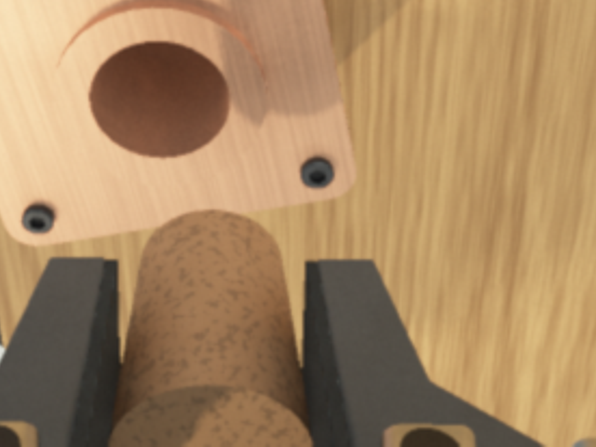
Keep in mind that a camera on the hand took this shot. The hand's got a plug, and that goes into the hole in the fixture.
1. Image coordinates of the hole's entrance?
x=159, y=101

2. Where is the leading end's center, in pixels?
x=211, y=266

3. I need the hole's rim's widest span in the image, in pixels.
142 px

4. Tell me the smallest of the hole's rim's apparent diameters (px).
117 px

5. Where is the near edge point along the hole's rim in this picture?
x=162, y=40

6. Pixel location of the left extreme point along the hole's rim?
x=88, y=96

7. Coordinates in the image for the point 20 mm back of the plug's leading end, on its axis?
x=210, y=415

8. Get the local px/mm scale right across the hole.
7.4

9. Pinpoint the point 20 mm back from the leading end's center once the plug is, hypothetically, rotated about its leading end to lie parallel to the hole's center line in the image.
x=207, y=420

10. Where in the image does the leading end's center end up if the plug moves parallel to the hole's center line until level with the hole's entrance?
x=214, y=156

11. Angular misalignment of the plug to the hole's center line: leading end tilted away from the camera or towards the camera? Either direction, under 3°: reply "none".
none

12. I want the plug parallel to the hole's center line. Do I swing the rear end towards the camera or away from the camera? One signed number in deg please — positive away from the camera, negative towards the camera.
1.9

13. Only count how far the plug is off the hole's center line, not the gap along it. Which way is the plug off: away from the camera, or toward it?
away

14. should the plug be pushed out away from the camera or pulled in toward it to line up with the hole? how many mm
pulled in toward the camera, 9 mm

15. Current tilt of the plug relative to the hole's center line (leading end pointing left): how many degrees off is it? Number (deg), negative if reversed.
0.7
